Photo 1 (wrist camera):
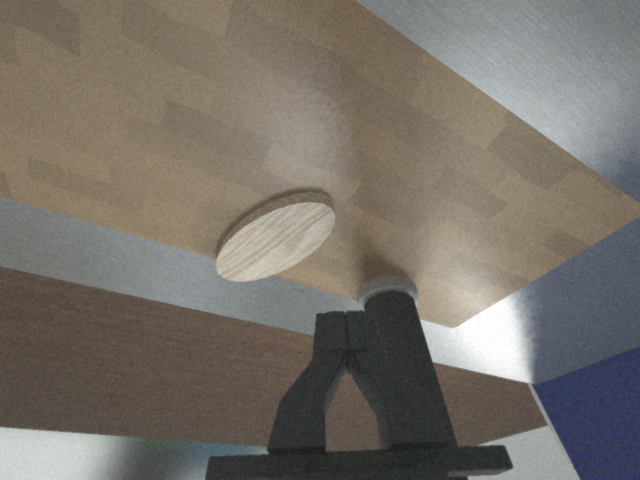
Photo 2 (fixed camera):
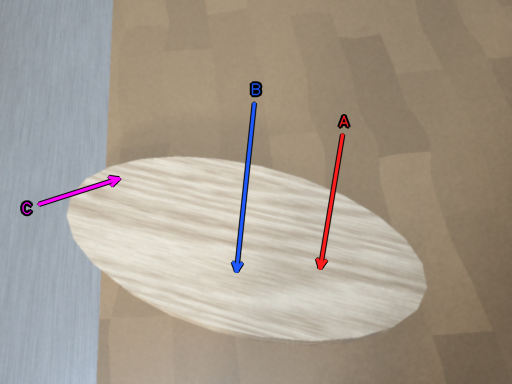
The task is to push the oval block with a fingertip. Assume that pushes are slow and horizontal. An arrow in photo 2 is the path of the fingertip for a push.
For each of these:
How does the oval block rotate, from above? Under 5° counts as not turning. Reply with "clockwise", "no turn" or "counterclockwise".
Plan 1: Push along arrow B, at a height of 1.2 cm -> no turn
